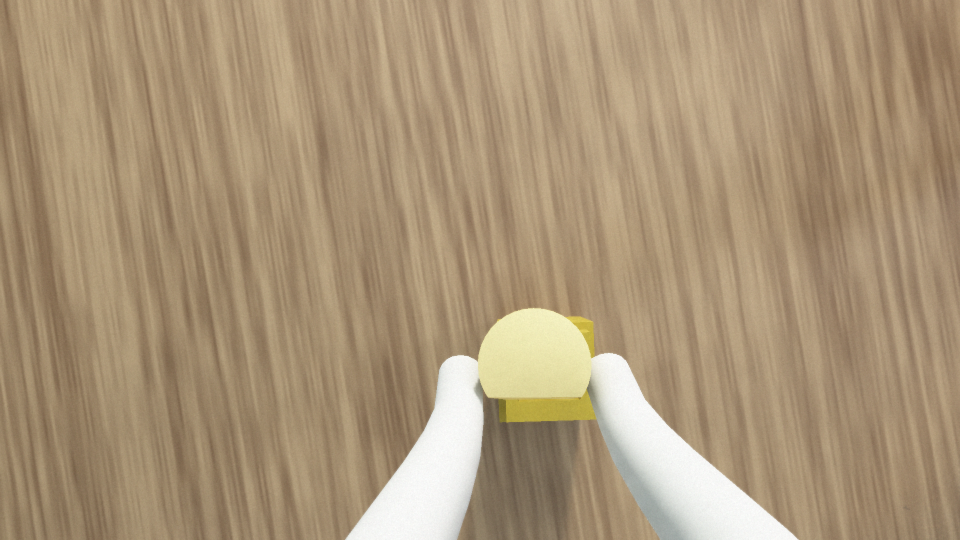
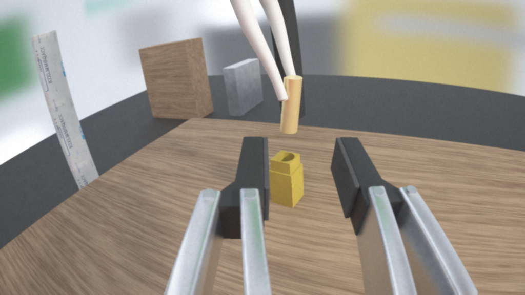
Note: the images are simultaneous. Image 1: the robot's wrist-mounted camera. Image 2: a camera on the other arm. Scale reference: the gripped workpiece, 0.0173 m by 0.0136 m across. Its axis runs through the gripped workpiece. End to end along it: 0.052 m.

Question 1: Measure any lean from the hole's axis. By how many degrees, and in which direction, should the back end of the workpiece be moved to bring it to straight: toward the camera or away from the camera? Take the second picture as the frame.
2°, away from the camera
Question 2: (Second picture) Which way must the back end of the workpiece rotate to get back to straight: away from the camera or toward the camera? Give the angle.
Away from the camera, 2°
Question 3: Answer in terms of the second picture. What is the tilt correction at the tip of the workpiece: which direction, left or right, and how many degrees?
Right, 8°
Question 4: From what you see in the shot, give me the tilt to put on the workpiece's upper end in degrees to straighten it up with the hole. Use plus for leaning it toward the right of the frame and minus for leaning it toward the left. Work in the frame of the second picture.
-8°
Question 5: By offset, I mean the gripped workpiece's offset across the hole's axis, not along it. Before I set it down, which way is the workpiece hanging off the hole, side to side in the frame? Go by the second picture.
Right
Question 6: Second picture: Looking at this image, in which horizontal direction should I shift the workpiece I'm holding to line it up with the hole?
To the left.
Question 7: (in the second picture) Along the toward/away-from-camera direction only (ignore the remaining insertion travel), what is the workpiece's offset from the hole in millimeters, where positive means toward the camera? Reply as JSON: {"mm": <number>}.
{"mm": -1.5}
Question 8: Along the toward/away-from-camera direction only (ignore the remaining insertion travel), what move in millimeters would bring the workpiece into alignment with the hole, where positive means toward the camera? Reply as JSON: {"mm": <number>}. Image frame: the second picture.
{"mm": 1.5}
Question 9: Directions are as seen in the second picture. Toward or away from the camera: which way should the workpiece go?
Toward the camera
